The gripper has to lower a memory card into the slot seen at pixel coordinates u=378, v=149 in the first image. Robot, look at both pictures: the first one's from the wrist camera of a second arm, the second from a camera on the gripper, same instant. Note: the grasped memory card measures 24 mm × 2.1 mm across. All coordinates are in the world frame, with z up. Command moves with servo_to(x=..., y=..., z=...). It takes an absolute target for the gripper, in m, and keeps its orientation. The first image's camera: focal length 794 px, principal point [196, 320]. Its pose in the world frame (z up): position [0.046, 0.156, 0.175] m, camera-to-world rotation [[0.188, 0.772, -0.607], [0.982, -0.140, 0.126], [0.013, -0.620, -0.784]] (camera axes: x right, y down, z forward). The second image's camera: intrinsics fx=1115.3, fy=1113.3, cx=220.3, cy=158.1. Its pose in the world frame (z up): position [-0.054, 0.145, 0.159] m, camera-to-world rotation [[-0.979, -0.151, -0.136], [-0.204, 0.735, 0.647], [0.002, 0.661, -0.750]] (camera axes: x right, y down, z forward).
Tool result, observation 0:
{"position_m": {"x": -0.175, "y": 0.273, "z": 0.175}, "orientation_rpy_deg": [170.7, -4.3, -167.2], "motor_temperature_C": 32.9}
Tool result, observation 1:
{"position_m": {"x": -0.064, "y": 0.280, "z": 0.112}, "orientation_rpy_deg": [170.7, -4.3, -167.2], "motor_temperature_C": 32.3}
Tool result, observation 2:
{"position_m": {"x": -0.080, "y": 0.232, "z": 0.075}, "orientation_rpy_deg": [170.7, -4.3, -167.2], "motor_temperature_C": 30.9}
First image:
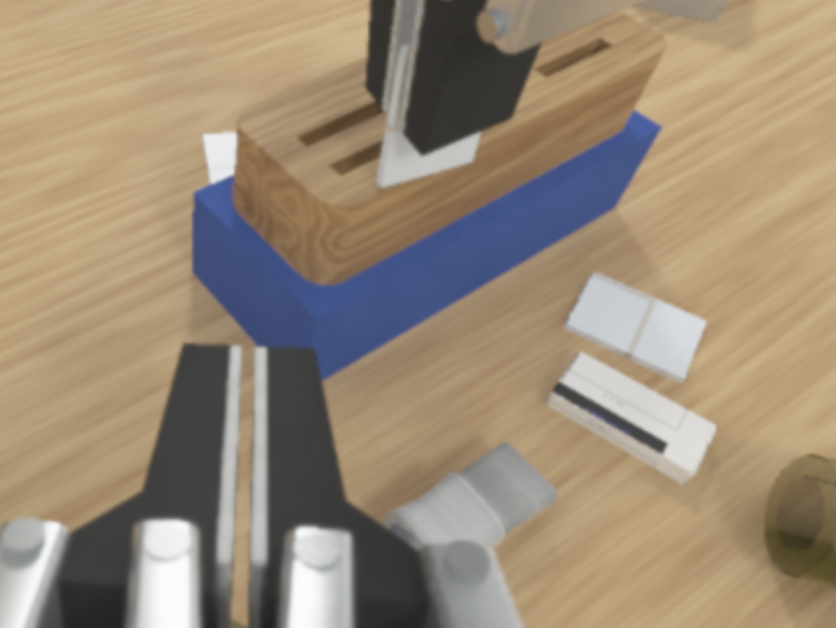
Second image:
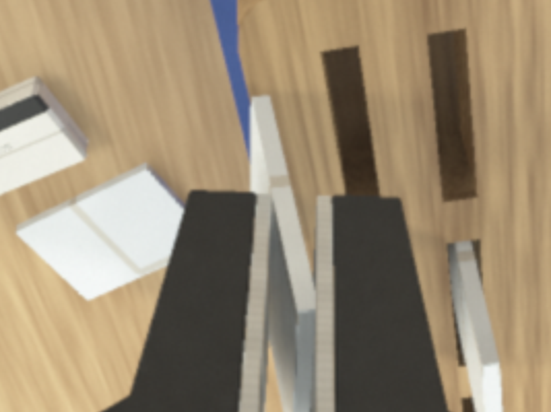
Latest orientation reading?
[170.7, -4.3, -167.2]
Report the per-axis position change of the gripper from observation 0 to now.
{"x": 0.095, "y": -0.041, "z": -0.100}
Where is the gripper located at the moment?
{"x": -0.080, "y": 0.232, "z": 0.075}
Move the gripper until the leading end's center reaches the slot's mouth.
servo_to(x=-0.090, y=0.225, z=0.074)
